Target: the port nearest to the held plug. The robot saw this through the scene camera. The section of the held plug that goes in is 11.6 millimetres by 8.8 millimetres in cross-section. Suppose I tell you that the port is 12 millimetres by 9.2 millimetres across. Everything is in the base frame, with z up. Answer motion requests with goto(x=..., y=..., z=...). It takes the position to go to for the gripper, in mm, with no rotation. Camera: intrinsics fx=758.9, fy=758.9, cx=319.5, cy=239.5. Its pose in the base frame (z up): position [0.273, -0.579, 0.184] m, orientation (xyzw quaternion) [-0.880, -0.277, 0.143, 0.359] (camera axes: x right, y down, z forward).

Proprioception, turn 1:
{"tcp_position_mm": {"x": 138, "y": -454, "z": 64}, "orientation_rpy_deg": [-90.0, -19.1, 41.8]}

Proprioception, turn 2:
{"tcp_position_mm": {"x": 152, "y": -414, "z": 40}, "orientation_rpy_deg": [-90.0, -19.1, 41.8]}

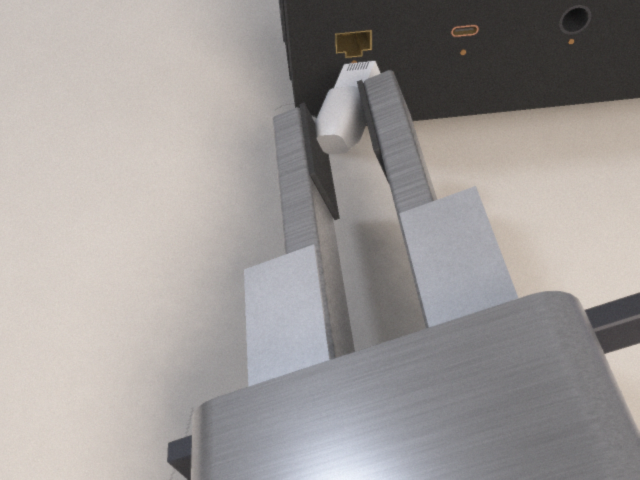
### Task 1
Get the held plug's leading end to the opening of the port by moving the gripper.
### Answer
goto(x=140, y=-402, z=41)

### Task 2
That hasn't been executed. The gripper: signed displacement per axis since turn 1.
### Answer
{"x": 14, "y": 40, "z": -24}

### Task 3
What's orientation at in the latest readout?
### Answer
[-90.0, -19.1, 41.8]

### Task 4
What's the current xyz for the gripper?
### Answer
{"x": 152, "y": -414, "z": 40}
